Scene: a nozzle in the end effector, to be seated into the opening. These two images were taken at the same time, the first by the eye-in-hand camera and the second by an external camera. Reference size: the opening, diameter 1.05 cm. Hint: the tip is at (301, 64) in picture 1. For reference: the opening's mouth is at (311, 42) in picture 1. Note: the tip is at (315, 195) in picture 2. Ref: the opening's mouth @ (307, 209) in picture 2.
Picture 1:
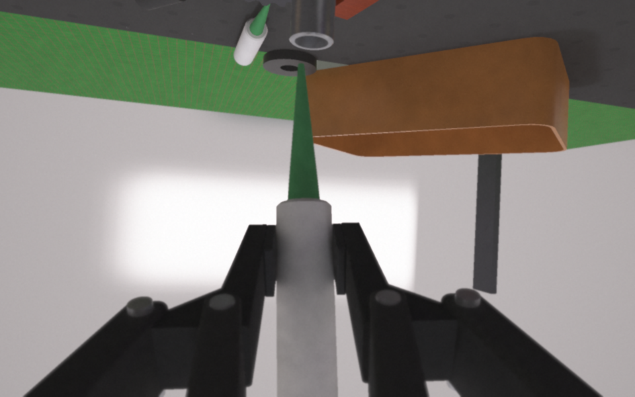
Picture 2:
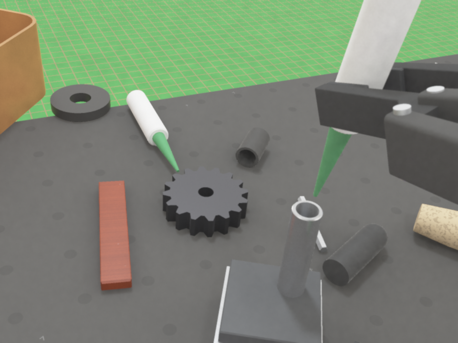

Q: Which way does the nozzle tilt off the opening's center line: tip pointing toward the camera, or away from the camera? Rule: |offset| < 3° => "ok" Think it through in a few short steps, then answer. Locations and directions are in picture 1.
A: If it were straight, the nozzle would be seen about 72° from end-on
It's seen about 61° from end-on
Its tail end leans 72 - 61 = 11° toward the camera, so its tip points away from the camera
Final answer: Away
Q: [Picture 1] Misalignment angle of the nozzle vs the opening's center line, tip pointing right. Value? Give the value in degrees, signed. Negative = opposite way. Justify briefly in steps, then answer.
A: Tip at (301, 64)
50 mm back along its center line: (304, 225)
If it were straight, that would be at (292, 227)
The difference has a component of 11.9 px right
At about 3.4 px/mm, that's 11.9 / 3.4 = 3.5 mm
Its tail end leans asin(3.5 / 50) = 4° that way, so its tip points left
Final answer: -4
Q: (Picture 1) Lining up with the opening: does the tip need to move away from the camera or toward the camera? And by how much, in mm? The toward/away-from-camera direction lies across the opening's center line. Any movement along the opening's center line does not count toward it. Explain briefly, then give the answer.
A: Picture 1: tip at (301, 64), opening at (311, 42)
Picture 2: tip at (315, 195), opening at (307, 209)
Let g be the gap along the axis, d the offset away from picture 1's camera, and s the offset to the right in picture 1
s ≈ -2.8 mm
In picture 1 it looks 6.7 mm out along the axis: 0.93 g + 0.36 d = 6.7
In picture 2 it looks 1.9 mm across the axis (right is positive): -0.8 d - 0.6 s = 1.9
Solving: g = 7.3 mm, d = -0.3 mm
Final answer: Away, 0.3 mm
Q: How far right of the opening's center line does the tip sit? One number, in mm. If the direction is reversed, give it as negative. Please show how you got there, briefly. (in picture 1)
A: Tip at (301, 64), opening at (311, 42)
Gap along the axis ≈ 7.3 mm
Pushed straight in, it lands at (302, 41)
Its miss has a component of 9.1 px left
Scale that way ≈ 3.24 px/mm
Offset = 9.1 / 3.24 = 2.8 mm
Final answer: -2.8
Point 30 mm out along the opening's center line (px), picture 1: (306, 138)
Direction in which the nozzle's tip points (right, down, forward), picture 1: [-0.03, -0.98, 0.21]
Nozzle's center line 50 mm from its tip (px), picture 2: (349, 108)
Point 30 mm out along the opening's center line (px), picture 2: (319, 153)
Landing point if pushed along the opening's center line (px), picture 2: (312, 207)
